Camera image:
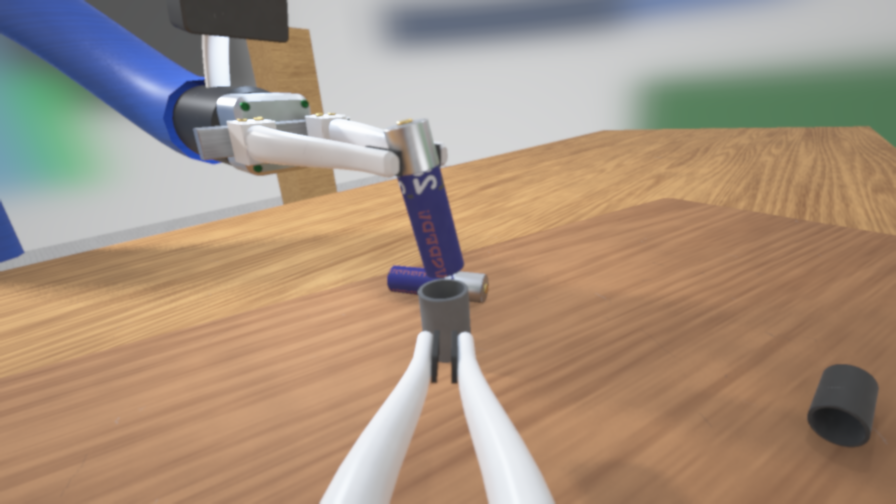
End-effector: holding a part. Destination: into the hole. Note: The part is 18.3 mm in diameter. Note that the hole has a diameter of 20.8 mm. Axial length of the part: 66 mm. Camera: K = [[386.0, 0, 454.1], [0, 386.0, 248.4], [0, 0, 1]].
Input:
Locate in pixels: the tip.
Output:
[445, 268]

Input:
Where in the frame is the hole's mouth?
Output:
[443, 289]

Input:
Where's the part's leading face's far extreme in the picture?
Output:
[444, 260]

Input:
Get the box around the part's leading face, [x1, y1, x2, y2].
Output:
[425, 259, 464, 279]

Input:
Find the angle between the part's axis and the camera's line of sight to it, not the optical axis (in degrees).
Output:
64

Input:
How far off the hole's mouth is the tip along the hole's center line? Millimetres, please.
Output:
13.5 mm

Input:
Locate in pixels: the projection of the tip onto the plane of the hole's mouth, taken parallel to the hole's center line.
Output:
[447, 295]

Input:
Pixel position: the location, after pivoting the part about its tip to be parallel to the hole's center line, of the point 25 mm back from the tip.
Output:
[440, 216]

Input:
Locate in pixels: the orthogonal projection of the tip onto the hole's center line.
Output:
[441, 263]

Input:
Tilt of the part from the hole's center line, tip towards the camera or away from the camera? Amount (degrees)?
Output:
3 degrees away

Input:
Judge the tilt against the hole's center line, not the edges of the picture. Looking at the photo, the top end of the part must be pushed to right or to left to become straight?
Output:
right

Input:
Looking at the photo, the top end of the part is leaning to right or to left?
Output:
left

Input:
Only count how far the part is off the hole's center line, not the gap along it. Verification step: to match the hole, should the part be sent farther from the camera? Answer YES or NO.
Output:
YES

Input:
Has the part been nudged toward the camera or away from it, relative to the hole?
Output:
Toward it

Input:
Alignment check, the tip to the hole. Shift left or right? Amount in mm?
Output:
1.7 mm left
